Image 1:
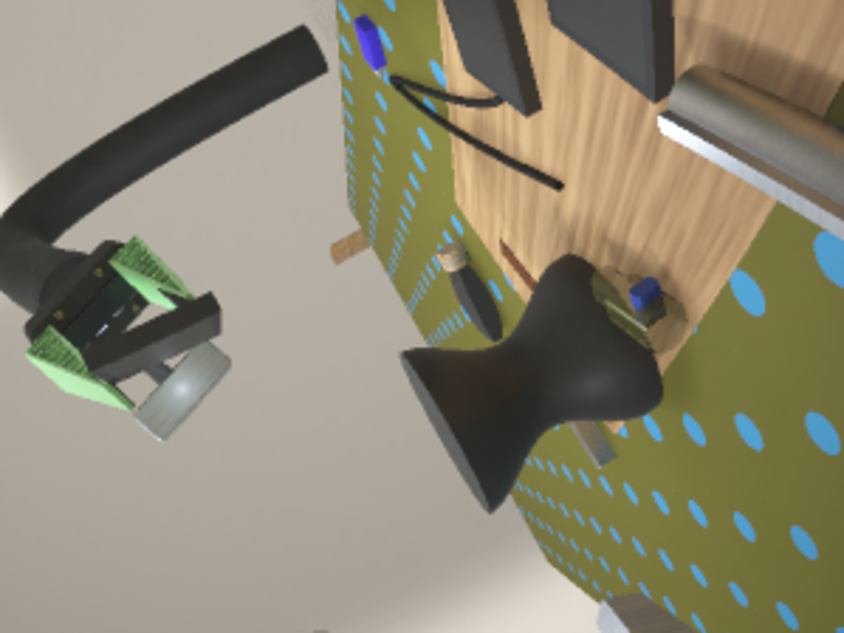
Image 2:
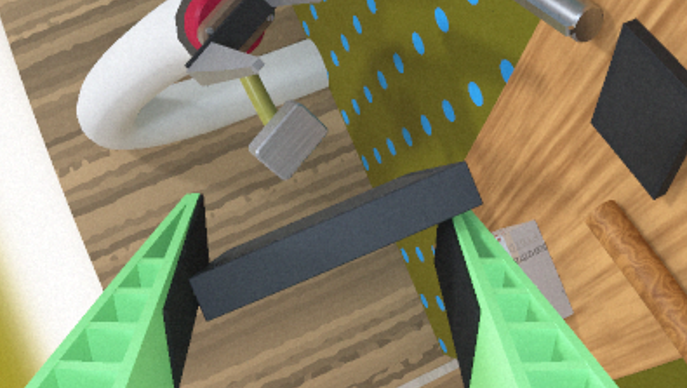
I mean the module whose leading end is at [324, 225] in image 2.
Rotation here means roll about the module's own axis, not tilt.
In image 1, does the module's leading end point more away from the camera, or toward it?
toward
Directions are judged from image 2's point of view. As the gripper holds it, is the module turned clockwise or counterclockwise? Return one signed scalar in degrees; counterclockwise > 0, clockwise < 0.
23
